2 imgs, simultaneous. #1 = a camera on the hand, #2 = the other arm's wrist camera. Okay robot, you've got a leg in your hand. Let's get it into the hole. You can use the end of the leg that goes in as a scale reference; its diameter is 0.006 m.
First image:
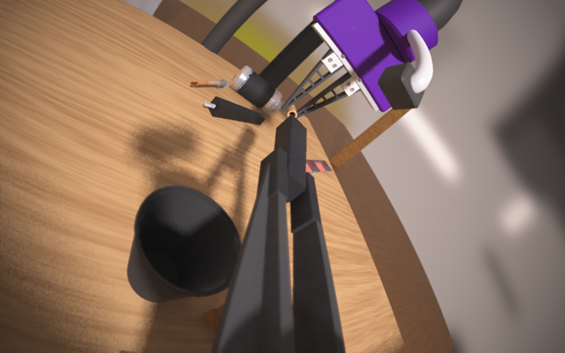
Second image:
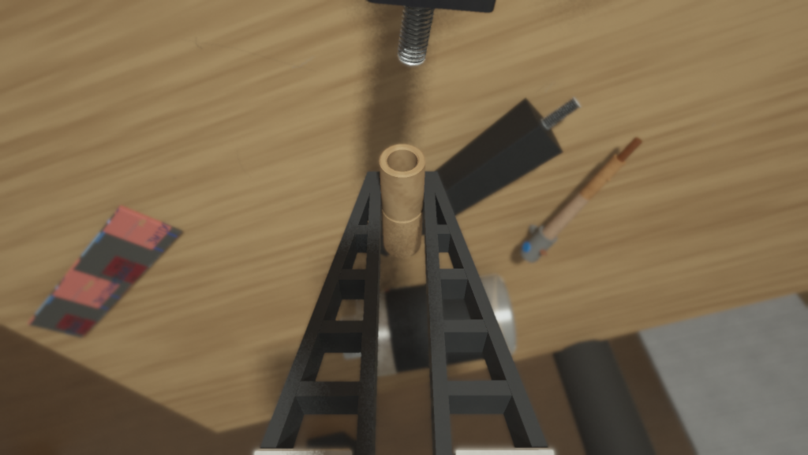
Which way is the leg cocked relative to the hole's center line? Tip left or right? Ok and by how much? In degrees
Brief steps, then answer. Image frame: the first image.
Tip at (291, 124)
50 mm back along its center line: (290, 141)
If it were straight, that would be at (296, 146)
The difference has a component of 4.8 px left
At about 1.2 px/mm, that's 4.8 / 1.2 = 4.0 mm
Its rear end leans asin(4.0 / 50) = 5° that way, so its tip points right
So: Right, 5 deg

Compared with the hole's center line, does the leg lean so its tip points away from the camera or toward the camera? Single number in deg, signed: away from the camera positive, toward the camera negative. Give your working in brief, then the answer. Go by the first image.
Tip at (291, 124)
50 mm back along its center line: (290, 141)
If it were straight, that would be at (296, 146)
The difference has a component of 5.6 px toward the camera
At about 1.06 px/mm, that's 5.6 / 1.06 = 5.3 mm
Its rear end leans asin(5.3 / 50) = 6° that way, so its tip points away from the camera
So: 6
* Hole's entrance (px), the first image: (292, 115)
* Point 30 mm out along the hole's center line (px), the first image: (294, 125)
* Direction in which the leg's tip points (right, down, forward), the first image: [0.05, -0.50, 0.87]
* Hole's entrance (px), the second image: (402, 159)
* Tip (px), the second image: (411, 57)
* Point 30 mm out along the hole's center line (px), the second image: (402, 50)
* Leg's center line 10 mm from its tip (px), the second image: (418, 10)
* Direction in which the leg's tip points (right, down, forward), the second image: [-0.13, 0.62, 0.78]
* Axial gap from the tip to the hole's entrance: 27.0 mm
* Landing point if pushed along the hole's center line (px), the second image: (409, 152)
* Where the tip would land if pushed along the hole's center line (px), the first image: (289, 115)
